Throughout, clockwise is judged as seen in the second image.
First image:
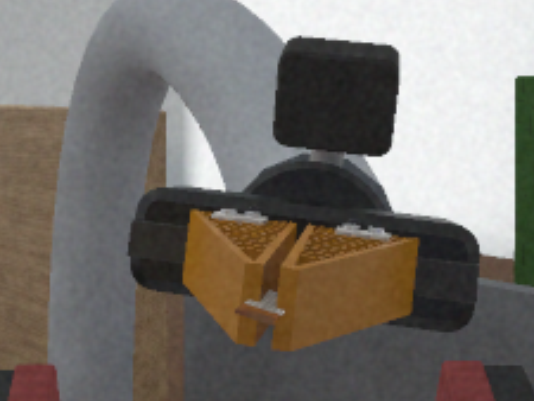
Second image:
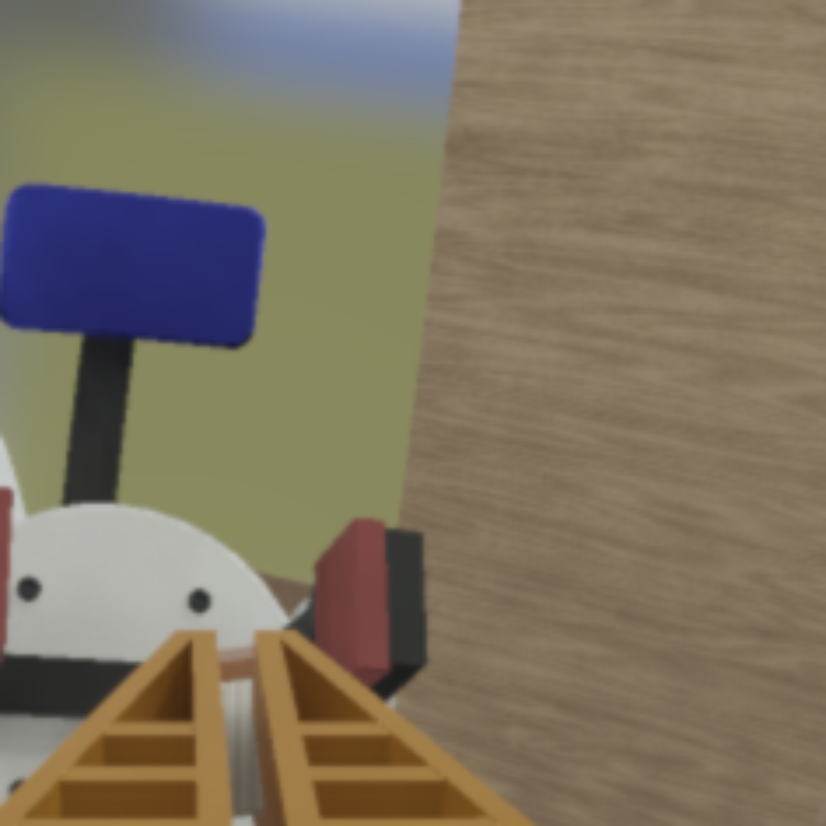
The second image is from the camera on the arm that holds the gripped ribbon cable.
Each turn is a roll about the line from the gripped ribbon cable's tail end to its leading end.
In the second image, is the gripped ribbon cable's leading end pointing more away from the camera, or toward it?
Away

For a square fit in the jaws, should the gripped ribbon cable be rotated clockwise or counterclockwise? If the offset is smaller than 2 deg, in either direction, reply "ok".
Clockwise
